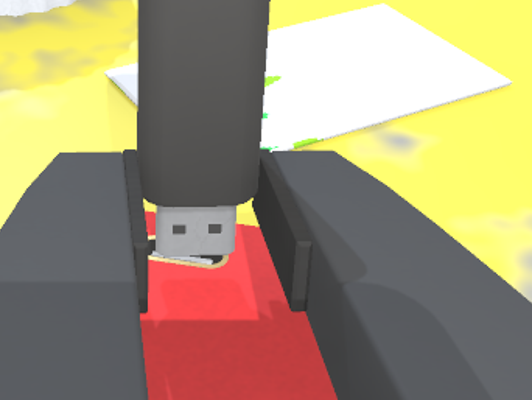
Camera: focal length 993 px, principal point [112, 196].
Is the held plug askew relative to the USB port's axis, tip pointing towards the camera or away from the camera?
towards

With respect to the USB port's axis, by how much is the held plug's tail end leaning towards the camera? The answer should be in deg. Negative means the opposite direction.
-9

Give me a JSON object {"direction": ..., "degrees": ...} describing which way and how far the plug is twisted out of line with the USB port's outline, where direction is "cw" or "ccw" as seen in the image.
{"direction": "ccw", "degrees": 14}

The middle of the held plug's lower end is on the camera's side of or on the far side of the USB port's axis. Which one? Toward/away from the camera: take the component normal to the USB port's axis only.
camera's side

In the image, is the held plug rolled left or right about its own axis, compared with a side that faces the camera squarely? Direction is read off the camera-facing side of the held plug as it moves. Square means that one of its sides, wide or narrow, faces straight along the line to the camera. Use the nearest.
right

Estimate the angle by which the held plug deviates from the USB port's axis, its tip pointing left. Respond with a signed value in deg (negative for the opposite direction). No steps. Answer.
-1

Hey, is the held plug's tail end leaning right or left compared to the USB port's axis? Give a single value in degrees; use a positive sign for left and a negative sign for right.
1

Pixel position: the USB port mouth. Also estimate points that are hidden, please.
[182, 251]

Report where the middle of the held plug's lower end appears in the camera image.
[194, 250]

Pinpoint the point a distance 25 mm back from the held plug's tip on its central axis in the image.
[203, 19]

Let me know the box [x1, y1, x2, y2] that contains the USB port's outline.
[142, 239, 223, 264]

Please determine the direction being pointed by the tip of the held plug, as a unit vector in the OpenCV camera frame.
[0.01, 0.89, 0.46]

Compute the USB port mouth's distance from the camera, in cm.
10.8 cm

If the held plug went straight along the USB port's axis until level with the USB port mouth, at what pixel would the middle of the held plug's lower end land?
[193, 268]

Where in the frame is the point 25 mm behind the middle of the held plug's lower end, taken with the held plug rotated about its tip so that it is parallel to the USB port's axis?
[208, 35]
